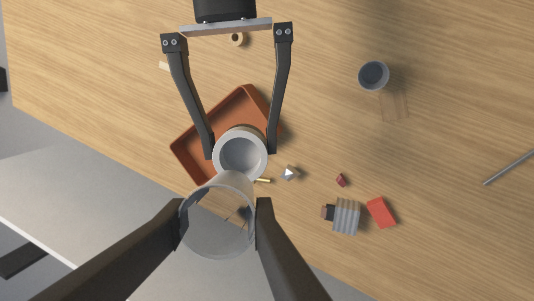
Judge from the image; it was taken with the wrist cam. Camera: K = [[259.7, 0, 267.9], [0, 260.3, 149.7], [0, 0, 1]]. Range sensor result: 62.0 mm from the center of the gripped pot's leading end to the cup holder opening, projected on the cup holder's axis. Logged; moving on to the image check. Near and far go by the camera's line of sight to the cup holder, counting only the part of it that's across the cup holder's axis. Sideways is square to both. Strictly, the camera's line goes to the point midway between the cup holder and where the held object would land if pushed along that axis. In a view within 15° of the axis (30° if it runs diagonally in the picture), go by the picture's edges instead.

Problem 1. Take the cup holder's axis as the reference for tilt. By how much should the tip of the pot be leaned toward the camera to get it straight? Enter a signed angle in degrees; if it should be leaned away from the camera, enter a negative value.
5.9°
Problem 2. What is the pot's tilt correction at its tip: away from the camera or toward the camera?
The tip needs 5.9° toward the camera.
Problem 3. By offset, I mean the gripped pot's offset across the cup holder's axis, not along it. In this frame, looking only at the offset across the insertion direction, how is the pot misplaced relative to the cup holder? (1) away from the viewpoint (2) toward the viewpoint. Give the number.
1
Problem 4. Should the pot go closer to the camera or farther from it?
Closer
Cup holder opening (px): (240, 157)
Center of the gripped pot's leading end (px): (230, 192)
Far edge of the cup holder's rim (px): (233, 176)
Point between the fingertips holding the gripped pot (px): (222, 211)
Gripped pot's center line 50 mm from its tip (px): (219, 217)
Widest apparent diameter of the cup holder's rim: 42 px
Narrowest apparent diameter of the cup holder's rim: 40 px
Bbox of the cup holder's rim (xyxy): [219, 137, 261, 177]
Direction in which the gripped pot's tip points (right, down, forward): [-0.01, -0.14, 0.99]
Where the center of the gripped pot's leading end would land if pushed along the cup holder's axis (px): (239, 167)
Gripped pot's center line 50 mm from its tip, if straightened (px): (219, 226)
